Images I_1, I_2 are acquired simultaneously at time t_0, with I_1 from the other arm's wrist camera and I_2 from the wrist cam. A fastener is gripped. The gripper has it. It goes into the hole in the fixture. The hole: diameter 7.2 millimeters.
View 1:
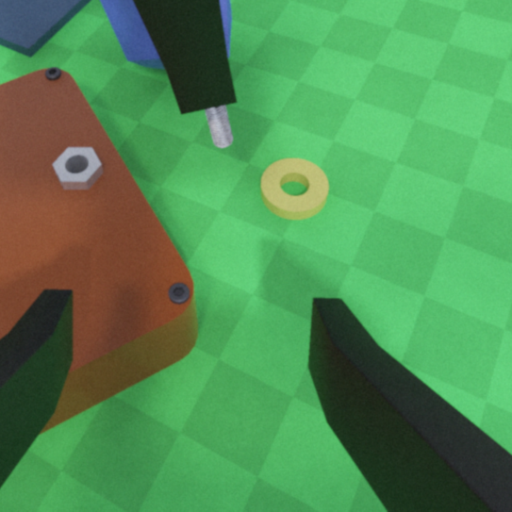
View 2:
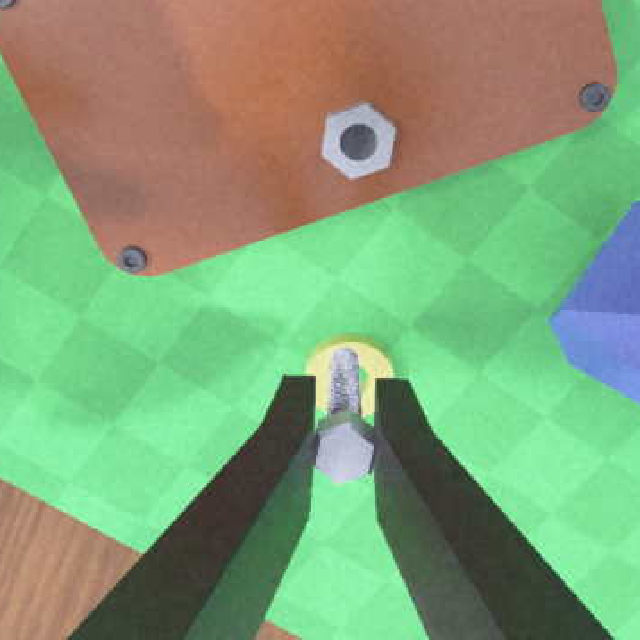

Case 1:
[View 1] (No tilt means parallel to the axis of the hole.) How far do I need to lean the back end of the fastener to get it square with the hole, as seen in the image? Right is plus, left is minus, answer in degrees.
8°
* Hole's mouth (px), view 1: (76,164)
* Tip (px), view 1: (223,140)
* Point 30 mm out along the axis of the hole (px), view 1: (55,93)
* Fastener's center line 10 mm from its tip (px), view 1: (217,118)
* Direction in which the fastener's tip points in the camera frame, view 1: [0.20, 0.59, 0.78]
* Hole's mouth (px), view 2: (358,142)
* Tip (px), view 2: (344,360)
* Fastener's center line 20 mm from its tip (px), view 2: (344,404)
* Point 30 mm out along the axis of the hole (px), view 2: (368,191)
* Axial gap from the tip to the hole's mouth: 0.47 cm
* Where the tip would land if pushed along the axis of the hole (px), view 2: (343,348)
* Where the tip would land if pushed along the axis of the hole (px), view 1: (223,150)
